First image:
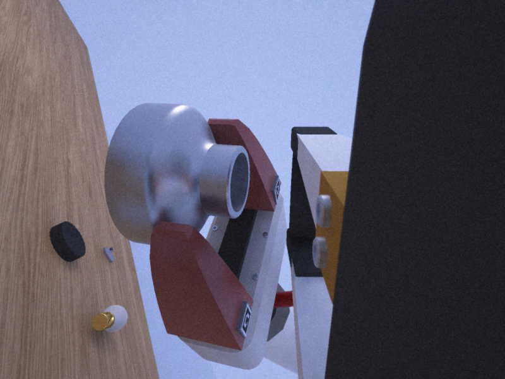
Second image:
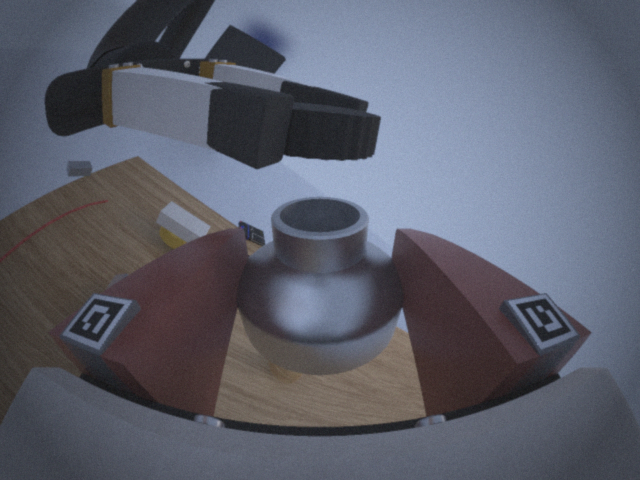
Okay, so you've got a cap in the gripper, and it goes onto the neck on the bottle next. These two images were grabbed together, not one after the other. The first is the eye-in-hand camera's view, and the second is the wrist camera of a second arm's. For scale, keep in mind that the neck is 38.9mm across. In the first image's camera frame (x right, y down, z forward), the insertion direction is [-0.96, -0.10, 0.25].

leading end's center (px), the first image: (291, 193)
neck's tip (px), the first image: (240, 182)
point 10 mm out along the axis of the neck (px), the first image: (258, 184)
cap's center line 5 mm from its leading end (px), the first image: (301, 194)
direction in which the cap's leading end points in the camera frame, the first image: [-0.99, -0.05, 0.14]
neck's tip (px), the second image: (320, 213)
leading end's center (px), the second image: (311, 143)
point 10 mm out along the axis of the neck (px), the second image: (320, 189)
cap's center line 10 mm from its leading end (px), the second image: (314, 115)
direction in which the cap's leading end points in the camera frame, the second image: [-0.11, 0.83, 0.55]
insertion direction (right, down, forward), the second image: [0.00, 0.86, 0.50]
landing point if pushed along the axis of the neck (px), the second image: (312, 214)
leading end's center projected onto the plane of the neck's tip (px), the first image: (239, 188)

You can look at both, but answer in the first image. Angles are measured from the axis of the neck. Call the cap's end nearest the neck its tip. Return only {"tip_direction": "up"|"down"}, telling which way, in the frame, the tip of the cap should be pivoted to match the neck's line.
{"tip_direction": "up"}

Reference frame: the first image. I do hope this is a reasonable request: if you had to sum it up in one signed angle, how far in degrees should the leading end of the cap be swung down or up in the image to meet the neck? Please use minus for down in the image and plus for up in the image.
+3°

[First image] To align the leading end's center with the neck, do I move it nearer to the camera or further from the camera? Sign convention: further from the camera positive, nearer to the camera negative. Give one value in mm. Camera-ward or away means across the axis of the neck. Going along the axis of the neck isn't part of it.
0.6

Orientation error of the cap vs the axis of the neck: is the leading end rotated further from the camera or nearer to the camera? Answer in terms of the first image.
nearer

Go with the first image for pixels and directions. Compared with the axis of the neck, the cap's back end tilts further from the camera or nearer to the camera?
further

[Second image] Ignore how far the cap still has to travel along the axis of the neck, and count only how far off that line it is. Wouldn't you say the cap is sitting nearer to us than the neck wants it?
Yes
